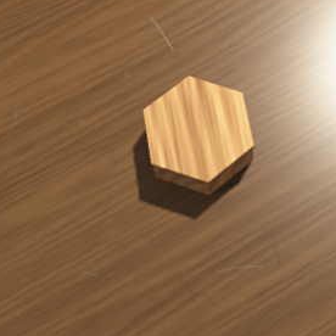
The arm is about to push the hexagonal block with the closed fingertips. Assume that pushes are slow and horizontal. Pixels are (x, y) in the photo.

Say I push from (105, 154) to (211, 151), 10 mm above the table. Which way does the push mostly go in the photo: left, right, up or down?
right

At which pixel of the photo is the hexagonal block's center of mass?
(199, 135)

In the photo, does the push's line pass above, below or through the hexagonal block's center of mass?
Below it

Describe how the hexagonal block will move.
It slides, and turns counterclockwise by about 40° (seen from above).
